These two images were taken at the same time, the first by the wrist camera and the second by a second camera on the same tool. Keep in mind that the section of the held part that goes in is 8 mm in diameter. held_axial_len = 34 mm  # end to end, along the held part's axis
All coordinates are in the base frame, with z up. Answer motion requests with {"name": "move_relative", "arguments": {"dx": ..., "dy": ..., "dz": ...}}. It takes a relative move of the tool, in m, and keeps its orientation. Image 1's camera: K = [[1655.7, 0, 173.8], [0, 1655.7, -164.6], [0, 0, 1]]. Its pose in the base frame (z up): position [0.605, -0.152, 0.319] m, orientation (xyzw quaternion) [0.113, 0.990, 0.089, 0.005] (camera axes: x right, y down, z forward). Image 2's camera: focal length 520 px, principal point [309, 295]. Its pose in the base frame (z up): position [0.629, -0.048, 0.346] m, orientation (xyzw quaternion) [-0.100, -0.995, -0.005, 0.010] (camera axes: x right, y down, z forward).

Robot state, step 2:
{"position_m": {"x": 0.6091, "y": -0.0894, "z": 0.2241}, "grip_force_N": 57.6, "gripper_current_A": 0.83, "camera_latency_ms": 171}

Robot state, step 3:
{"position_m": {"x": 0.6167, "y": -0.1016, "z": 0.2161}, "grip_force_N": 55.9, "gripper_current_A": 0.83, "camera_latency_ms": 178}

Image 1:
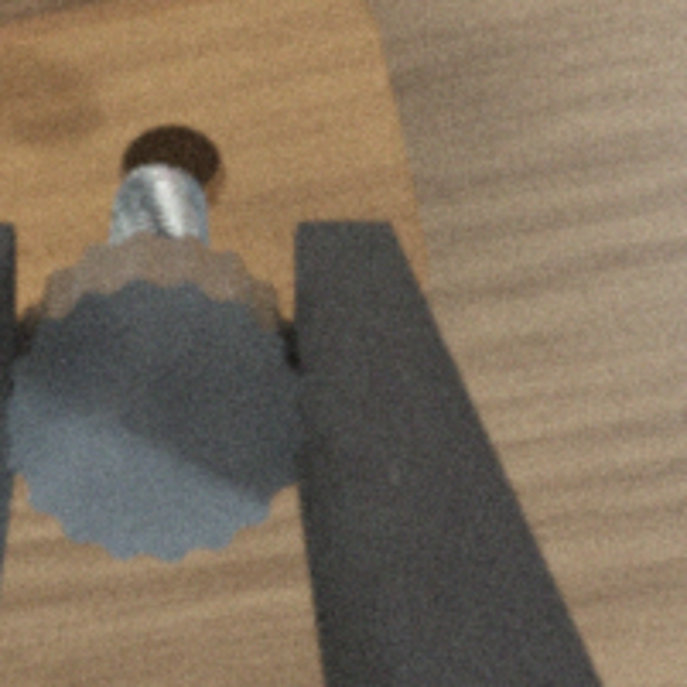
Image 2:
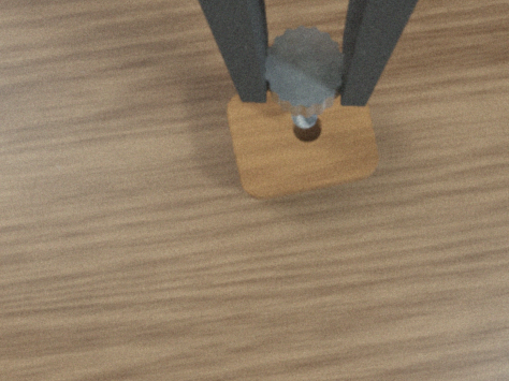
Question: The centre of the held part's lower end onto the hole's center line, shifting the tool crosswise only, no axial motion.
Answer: {"name": "move_relative", "arguments": {"dx": -0.0009, "dy": 0.0009, "dz": 0.0000}}
